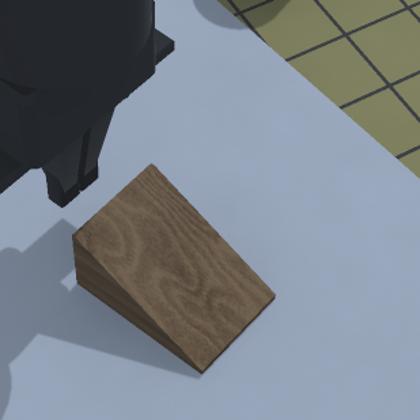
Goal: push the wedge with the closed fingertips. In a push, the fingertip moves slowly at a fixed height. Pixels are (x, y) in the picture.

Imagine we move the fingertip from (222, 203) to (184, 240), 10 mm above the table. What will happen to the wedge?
It slides along with almost no turn.
